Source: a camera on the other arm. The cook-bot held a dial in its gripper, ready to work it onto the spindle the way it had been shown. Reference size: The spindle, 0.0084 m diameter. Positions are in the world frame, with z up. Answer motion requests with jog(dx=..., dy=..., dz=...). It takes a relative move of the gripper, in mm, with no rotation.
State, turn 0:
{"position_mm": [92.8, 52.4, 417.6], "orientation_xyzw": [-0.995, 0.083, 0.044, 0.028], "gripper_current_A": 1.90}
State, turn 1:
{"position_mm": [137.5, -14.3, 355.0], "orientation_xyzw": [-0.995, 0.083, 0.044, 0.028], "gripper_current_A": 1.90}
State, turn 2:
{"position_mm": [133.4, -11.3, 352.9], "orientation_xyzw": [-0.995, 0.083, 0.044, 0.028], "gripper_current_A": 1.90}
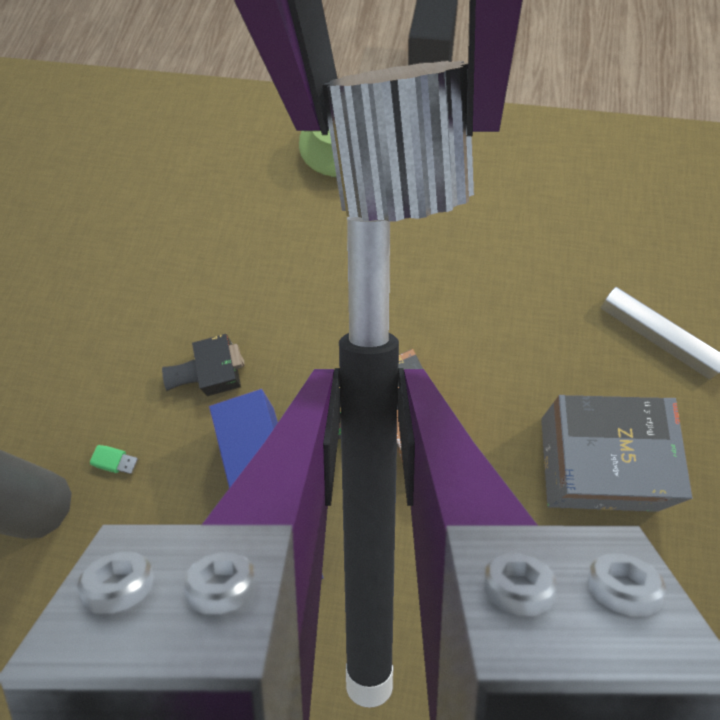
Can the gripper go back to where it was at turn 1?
jog(dx=4.1, dy=-3.0, dz=2.1)
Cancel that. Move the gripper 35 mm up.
jog(dx=0.0, dy=0.0, dz=35.0)
